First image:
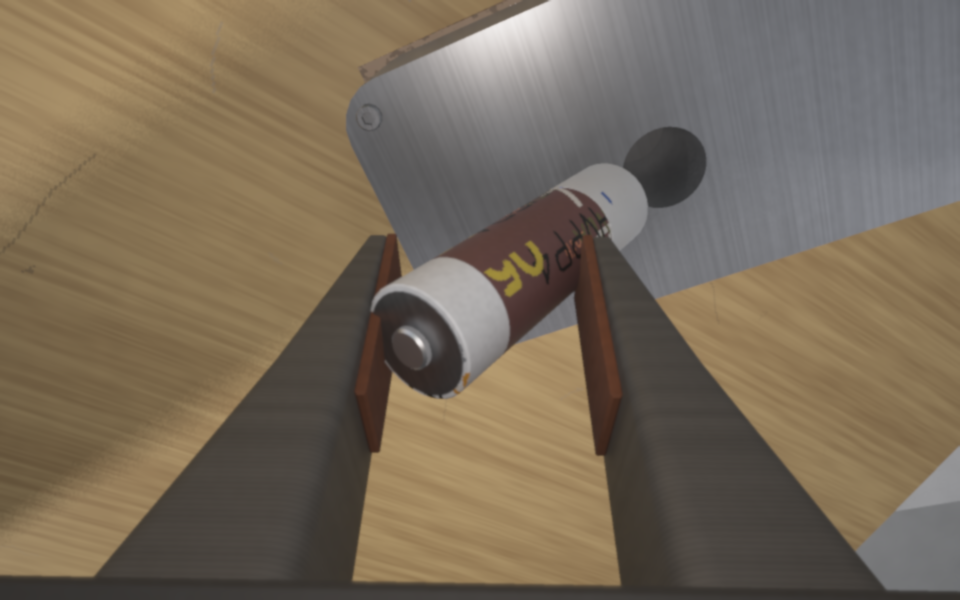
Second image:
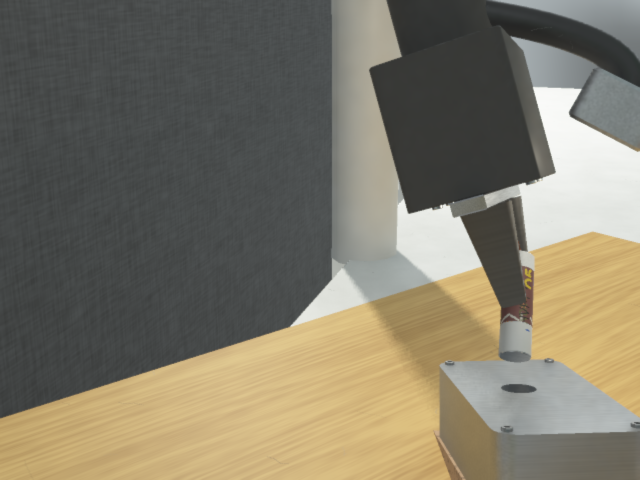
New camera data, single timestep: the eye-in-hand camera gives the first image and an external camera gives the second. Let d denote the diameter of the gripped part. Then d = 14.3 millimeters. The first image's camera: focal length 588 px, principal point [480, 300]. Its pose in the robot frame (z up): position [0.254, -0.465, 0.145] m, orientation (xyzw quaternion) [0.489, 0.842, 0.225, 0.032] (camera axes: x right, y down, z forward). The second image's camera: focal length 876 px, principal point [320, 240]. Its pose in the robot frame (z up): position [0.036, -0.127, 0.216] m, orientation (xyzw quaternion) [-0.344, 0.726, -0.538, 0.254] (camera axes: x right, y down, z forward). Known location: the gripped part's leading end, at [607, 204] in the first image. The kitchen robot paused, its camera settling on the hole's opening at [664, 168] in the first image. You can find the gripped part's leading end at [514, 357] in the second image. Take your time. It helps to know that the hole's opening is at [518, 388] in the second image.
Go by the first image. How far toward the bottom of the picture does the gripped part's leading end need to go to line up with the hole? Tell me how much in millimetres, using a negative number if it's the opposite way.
-3
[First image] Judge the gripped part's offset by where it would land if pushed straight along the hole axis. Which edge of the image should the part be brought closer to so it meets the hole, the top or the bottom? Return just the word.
top
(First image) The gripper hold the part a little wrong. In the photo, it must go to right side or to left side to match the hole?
Right side
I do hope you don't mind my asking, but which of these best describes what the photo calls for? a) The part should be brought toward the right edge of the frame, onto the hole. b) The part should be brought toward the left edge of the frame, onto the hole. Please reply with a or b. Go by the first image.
a
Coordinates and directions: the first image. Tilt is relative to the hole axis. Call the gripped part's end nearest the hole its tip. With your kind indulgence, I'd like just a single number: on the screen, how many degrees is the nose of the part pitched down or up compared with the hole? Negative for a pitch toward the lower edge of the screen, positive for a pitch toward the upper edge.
+2°
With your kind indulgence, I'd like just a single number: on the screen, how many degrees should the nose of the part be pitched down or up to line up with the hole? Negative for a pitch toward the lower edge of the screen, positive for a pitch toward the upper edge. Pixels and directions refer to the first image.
-2°
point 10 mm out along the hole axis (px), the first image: [679, 185]
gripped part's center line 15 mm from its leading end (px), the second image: [516, 325]
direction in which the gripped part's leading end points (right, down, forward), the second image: [-0.14, 0.88, -0.46]
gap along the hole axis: 11 mm
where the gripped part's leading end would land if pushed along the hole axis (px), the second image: [514, 381]
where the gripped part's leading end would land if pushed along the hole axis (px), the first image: [597, 184]
